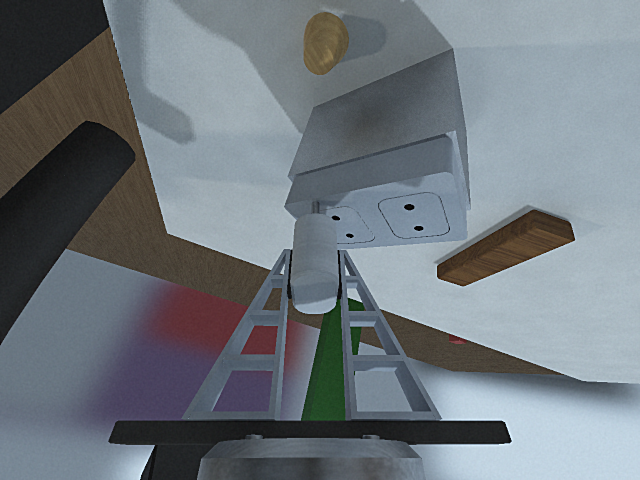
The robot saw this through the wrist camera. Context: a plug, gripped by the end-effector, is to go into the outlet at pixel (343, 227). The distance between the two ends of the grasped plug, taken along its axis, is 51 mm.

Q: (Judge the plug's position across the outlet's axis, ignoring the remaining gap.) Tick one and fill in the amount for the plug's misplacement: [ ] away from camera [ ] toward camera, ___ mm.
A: Toward camera, 9 mm
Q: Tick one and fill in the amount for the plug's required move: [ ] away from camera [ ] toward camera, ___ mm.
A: Away from camera, 9 mm
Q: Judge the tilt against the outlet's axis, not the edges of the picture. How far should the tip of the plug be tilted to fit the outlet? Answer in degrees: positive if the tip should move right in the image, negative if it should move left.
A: +11°
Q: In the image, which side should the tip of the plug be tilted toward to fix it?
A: Right
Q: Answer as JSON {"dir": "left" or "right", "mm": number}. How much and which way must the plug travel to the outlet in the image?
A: {"dir": "right", "mm": 17}
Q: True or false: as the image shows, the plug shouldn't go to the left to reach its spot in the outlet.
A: True
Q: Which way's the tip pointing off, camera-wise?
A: Away from the camera.
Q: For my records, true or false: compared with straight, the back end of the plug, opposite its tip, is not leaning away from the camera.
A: True
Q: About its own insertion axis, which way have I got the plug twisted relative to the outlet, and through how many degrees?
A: Clockwise, through 31 degrees.
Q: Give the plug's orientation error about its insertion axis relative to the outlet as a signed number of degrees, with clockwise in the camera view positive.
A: 31°
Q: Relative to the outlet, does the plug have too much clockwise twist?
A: Yes.
